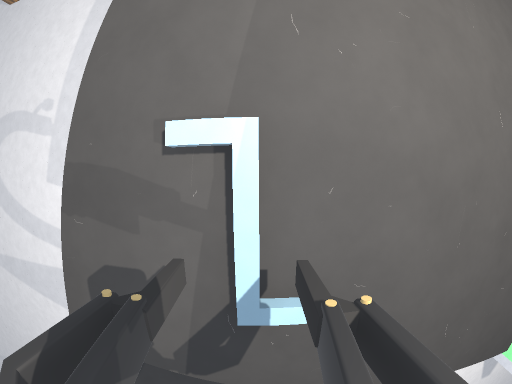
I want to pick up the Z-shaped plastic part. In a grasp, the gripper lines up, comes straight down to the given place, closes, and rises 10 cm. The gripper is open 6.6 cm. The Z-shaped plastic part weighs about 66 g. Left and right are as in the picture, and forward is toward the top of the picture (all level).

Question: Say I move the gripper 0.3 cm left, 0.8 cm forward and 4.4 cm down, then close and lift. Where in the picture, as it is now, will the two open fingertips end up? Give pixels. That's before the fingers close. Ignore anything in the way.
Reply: (196, 238) and (283, 238)

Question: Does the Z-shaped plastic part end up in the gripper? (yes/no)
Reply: yes
